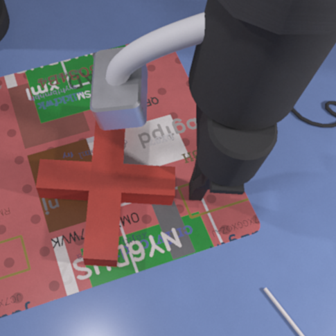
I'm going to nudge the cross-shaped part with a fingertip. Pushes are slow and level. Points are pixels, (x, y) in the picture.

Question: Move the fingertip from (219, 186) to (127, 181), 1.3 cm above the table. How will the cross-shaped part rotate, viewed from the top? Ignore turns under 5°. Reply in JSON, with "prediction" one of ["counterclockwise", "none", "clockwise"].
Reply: {"prediction": "none"}
